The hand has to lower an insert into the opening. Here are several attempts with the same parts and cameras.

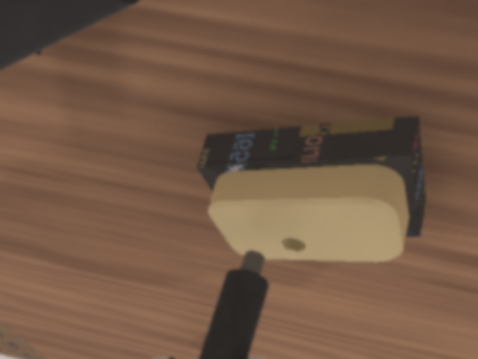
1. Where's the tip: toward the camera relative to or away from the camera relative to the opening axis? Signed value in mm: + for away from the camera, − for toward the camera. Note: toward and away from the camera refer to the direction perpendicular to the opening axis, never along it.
1
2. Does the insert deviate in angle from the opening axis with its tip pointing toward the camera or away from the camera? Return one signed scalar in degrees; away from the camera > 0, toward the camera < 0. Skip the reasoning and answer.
3
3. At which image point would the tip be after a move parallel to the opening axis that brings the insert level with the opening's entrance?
(259, 237)
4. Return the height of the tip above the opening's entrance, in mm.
6

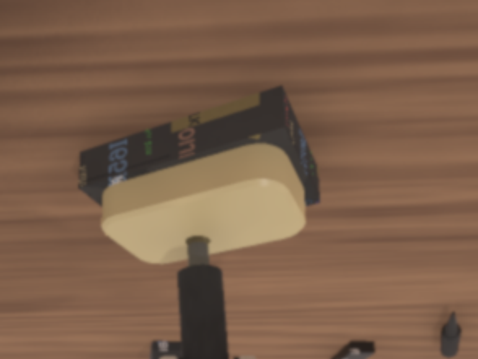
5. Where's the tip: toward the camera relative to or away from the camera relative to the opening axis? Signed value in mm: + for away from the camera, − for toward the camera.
1
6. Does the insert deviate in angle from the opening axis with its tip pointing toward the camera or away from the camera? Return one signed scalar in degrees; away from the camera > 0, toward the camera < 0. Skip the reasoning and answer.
-2
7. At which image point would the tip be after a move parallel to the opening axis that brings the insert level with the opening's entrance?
(197, 243)
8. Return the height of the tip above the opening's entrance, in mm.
1

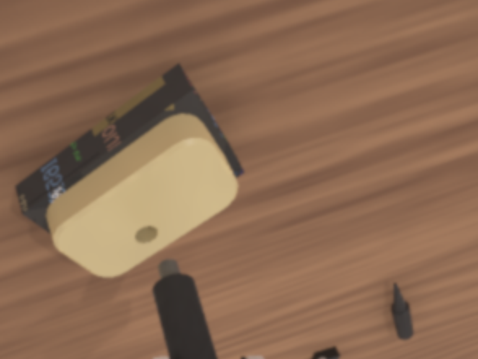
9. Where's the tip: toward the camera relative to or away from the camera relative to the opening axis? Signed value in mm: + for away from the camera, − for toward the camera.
7
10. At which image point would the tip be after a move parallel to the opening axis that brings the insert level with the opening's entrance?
(160, 245)
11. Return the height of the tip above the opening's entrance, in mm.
8

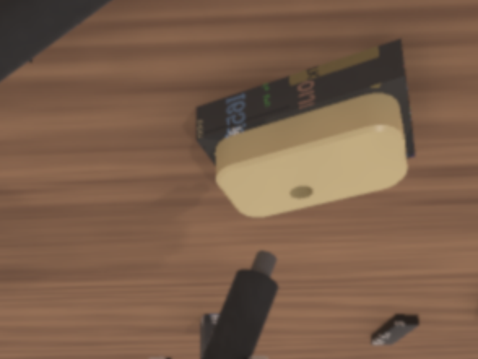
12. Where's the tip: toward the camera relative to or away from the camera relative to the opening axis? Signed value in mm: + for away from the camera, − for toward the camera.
-6
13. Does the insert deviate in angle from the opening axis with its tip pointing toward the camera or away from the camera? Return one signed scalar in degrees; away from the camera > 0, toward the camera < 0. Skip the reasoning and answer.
4
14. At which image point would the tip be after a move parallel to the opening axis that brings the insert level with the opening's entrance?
(264, 185)
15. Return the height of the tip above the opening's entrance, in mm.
23

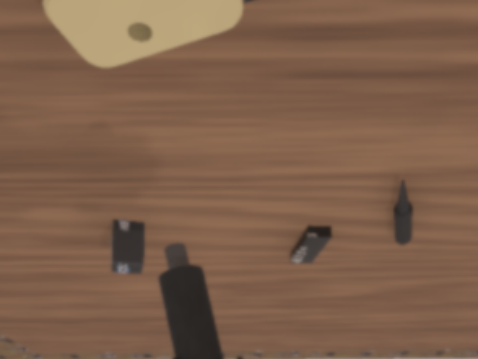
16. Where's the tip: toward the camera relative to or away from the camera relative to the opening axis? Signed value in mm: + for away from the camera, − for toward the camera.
5
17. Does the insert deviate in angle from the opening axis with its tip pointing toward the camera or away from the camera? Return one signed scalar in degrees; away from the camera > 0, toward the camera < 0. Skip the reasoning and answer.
2
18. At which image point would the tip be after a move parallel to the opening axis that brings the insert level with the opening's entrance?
(175, 47)
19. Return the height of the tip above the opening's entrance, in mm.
64

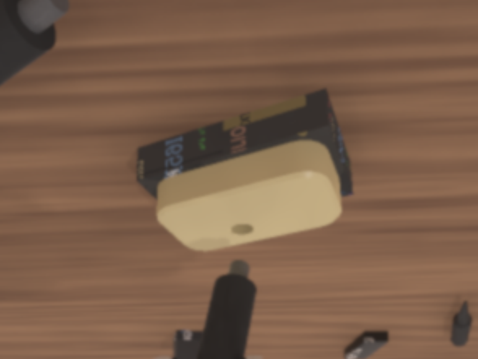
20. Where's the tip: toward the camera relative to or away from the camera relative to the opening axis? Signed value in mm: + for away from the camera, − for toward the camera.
-1
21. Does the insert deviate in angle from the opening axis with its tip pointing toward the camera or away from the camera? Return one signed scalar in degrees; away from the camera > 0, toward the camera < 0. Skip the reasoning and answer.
15
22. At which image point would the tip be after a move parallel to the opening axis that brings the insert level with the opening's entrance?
(239, 227)
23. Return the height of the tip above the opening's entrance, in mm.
13

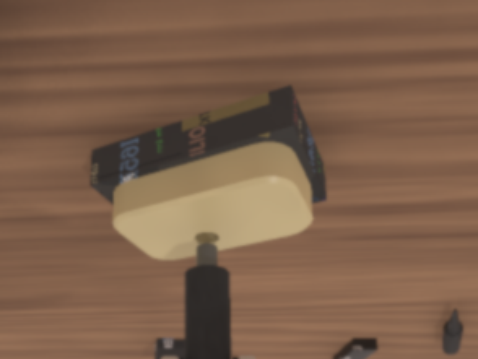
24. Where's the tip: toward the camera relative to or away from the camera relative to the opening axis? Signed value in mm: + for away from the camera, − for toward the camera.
0
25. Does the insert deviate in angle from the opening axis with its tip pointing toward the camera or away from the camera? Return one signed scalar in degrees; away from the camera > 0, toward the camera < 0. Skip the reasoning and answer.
0
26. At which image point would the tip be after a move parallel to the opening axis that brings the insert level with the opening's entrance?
(206, 238)
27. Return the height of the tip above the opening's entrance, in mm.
3
